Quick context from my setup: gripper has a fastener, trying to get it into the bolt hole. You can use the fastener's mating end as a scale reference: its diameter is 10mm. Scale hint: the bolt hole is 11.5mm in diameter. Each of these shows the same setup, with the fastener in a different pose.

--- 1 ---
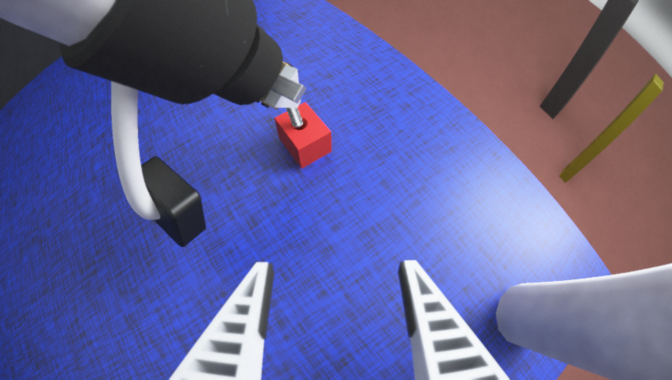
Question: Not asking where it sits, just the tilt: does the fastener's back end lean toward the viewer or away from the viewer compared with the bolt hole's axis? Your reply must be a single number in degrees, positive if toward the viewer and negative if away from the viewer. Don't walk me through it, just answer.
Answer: -9
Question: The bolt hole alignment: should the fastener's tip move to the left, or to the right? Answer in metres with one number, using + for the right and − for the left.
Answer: 0.0013
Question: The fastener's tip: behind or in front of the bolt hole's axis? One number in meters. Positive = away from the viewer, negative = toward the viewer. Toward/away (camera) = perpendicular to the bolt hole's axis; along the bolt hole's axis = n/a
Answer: -0.0013
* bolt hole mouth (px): (299, 123)
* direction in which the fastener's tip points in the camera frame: [0.18, 0.54, 0.82]

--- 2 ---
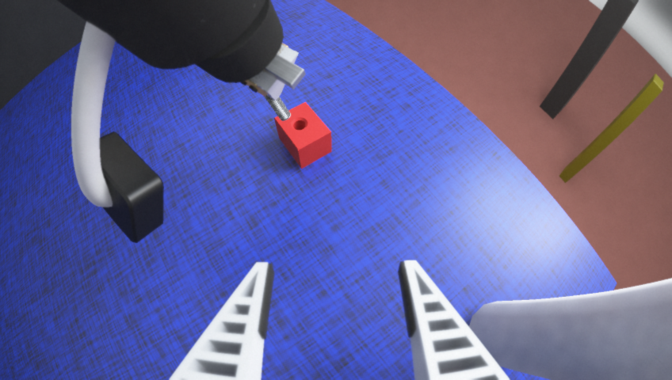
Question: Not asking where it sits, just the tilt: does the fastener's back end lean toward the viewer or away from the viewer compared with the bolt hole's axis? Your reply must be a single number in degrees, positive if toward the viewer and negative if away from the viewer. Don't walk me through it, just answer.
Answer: -11
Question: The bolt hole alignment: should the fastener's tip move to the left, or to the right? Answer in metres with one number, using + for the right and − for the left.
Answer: 0.0104
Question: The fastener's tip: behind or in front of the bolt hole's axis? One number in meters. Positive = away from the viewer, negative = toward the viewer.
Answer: -0.0107
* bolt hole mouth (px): (299, 123)
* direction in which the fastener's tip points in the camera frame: [0.35, 0.51, 0.79]

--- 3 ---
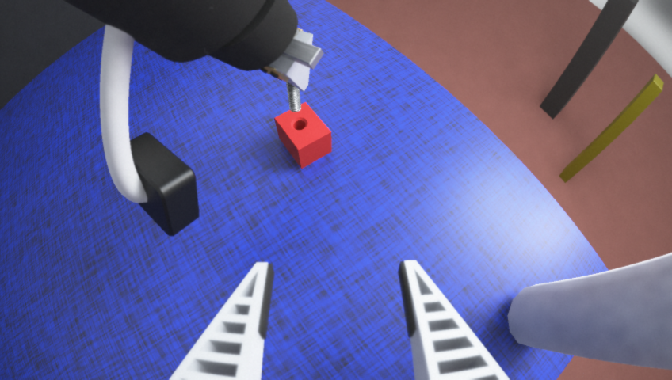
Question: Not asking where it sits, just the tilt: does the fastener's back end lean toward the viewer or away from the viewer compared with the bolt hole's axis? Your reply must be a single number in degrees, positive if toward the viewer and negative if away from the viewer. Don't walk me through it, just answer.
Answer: -6
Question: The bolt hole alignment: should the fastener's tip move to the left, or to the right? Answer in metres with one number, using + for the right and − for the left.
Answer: 0.0013
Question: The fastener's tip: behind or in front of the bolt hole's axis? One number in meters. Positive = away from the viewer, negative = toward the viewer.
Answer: -0.0012
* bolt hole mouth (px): (299, 123)
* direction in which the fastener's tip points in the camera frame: [-0.01, 0.53, 0.85]
